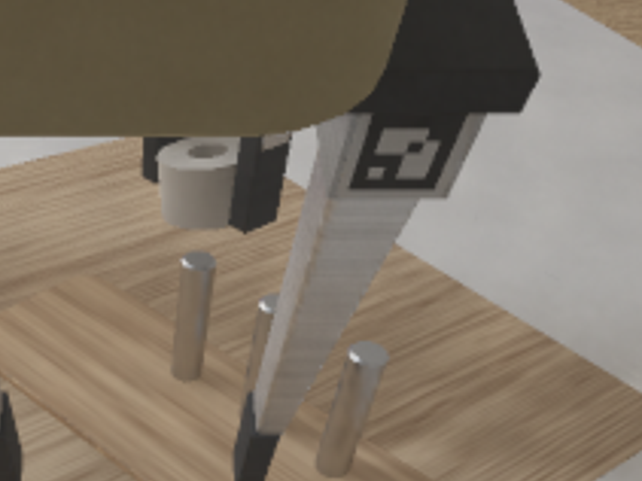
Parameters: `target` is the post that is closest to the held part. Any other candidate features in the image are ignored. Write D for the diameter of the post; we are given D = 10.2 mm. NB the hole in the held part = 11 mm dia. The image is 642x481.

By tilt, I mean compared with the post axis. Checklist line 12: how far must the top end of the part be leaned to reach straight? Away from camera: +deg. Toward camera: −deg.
-5.1°
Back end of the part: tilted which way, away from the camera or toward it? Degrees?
Away from the camera, 5.1°
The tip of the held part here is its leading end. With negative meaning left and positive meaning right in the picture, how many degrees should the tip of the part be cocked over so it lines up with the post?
-9.3°
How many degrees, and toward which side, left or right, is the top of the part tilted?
9.3 degrees, left
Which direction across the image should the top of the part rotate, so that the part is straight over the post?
Right
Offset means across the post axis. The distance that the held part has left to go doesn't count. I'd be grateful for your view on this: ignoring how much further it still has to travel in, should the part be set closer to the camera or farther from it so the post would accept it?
closer
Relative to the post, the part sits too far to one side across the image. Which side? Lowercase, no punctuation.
right
